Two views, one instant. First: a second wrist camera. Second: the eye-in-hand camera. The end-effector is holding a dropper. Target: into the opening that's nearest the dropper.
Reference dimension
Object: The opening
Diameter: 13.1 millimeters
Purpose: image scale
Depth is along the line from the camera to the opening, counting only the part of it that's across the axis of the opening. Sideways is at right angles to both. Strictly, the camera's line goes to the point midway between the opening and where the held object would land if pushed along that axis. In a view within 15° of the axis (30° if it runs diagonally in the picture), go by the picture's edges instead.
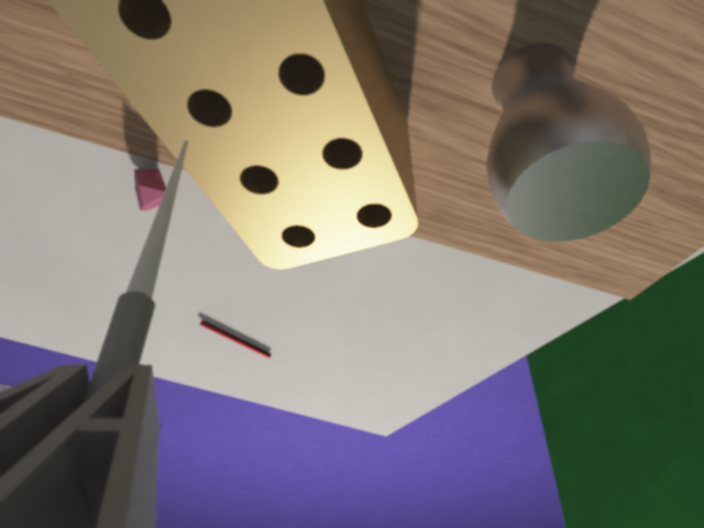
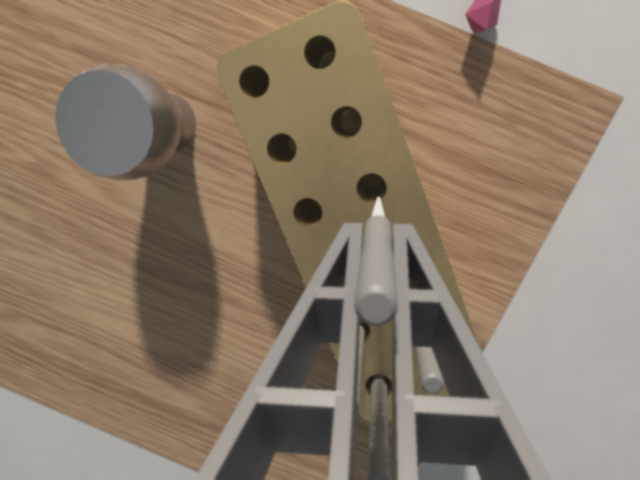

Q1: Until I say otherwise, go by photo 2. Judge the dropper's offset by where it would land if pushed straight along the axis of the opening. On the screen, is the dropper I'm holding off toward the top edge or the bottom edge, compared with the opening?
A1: bottom
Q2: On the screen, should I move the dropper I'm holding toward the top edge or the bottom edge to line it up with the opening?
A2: top
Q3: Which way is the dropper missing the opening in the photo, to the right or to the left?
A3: It's missing it to the right.
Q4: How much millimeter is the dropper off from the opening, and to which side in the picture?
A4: 3.1 mm to the right
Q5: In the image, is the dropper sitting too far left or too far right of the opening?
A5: Right
